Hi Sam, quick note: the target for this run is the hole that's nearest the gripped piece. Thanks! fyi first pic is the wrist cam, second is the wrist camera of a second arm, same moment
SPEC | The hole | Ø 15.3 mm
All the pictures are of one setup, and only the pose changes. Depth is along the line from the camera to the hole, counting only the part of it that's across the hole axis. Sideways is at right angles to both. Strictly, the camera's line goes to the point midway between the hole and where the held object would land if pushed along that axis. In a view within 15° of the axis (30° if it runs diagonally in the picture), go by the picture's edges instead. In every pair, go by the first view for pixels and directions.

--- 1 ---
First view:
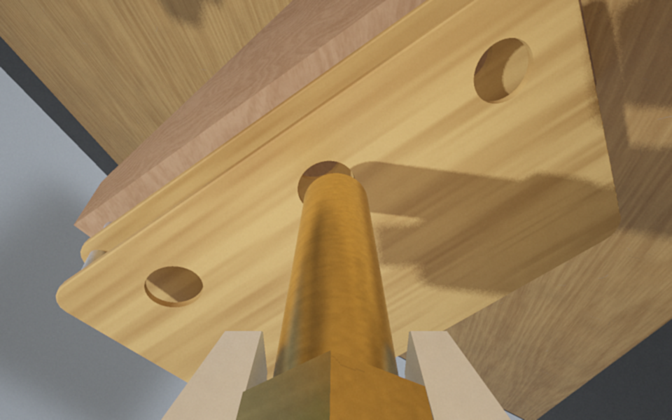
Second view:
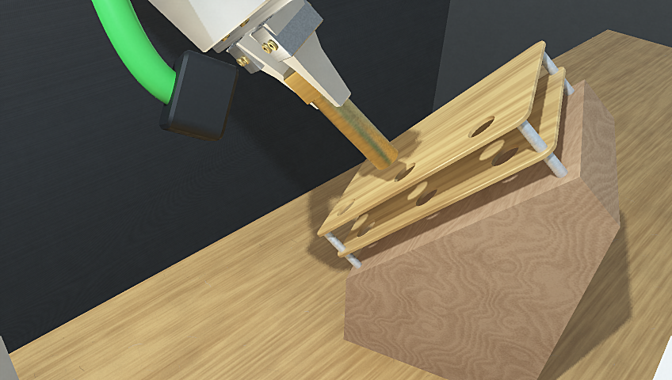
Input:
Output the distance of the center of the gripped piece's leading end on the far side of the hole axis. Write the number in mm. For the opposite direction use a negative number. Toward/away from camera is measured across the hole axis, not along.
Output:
-2.4

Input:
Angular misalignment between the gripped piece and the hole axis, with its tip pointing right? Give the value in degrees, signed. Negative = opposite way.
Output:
9

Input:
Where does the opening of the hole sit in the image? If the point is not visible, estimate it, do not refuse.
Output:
[326, 187]

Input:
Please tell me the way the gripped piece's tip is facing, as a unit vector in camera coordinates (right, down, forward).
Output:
[0.00, -0.44, 0.90]

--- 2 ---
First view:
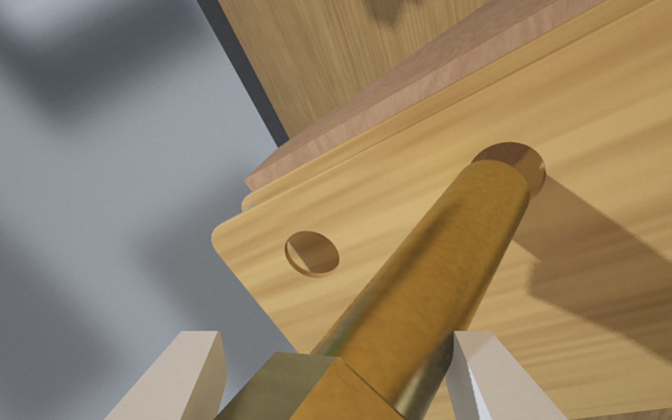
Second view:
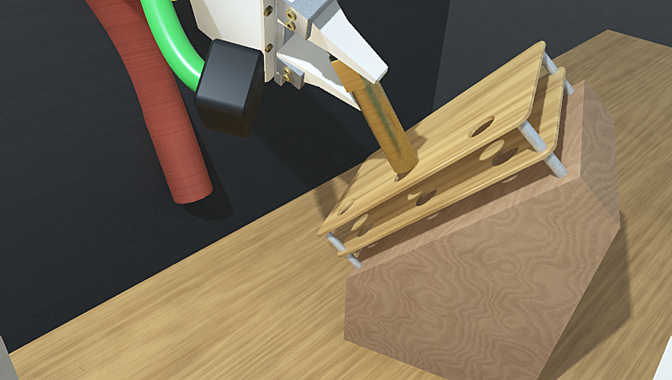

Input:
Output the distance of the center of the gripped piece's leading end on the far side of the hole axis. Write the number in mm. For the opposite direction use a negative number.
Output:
1.2

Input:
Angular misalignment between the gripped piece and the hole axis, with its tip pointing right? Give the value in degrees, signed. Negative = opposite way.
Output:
21

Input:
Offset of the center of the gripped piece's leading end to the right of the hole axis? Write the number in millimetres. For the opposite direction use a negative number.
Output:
-3.4

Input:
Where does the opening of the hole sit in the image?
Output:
[505, 177]

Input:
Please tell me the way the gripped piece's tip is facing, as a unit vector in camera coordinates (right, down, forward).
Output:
[0.56, -0.49, 0.67]

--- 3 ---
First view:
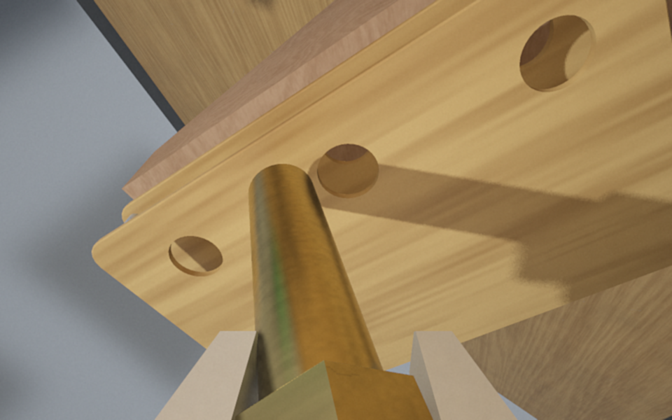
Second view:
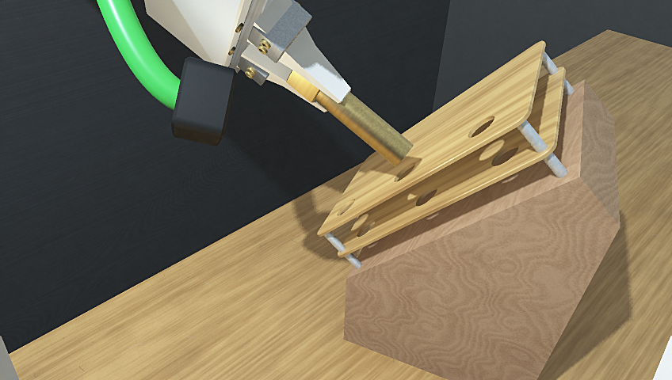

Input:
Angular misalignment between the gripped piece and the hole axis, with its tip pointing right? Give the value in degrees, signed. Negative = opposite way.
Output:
-12

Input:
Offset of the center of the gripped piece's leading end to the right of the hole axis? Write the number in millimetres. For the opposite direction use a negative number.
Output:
-15.0

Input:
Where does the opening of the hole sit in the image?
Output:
[348, 172]

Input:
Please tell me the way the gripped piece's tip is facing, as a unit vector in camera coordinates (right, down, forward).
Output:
[-0.21, -0.49, 0.85]
